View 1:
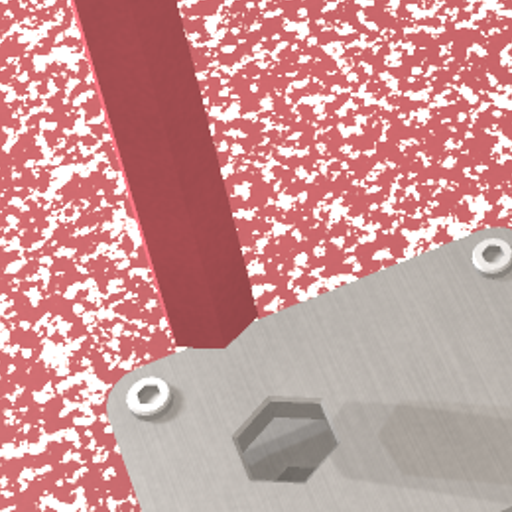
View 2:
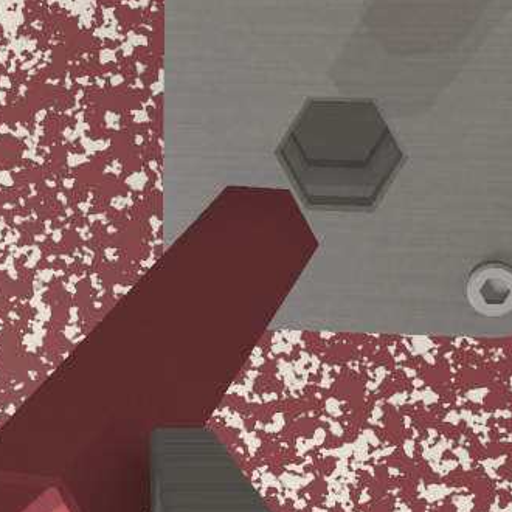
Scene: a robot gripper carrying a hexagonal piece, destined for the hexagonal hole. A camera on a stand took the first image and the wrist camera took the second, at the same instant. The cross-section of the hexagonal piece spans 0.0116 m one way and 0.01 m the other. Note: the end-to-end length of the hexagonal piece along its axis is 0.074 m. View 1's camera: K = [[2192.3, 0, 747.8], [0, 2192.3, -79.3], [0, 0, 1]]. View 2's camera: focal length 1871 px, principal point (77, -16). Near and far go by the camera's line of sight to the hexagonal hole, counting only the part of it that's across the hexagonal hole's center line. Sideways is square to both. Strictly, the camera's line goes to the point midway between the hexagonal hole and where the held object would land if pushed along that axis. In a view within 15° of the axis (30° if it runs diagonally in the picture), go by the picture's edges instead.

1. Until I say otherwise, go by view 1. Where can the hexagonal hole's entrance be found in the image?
(286, 438)
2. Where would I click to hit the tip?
(211, 318)
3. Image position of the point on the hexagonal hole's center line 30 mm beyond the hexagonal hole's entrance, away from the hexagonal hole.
(250, 304)
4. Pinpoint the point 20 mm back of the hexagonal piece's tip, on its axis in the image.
(178, 199)
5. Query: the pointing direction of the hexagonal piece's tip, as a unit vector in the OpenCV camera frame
[0.04, 0.79, 0.61]
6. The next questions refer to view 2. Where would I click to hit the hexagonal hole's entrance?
(341, 154)
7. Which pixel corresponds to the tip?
(258, 238)
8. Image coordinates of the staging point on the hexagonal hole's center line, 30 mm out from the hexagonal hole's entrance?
(348, 234)
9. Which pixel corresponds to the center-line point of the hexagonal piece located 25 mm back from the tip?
(200, 314)
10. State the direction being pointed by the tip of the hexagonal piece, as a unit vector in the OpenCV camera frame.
[0.28, -0.11, 0.95]
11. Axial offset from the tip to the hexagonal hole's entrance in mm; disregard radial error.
18.8 mm
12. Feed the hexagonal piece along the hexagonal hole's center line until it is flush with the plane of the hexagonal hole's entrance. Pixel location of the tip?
(262, 188)
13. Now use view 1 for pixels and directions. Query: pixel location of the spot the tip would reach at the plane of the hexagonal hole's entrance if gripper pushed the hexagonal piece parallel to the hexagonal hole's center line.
(236, 401)
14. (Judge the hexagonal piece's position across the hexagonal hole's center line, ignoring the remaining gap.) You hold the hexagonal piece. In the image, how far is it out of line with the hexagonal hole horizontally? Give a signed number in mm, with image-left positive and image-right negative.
+4.6 mm
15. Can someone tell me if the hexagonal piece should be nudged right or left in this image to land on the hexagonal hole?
It should be nudged right.
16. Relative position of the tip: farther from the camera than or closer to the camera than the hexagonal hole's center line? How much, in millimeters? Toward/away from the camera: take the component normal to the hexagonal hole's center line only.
7.5 mm farther
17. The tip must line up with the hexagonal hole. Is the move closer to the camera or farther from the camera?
closer
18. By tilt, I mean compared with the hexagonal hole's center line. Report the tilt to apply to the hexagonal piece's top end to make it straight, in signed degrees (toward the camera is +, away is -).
+9°
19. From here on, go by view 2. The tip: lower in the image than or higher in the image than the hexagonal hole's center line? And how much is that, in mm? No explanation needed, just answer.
3.8 mm lower
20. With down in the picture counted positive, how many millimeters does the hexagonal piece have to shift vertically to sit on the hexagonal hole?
-3.8 mm
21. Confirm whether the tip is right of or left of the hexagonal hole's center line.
left
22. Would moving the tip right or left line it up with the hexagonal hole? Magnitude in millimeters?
8.0 mm right
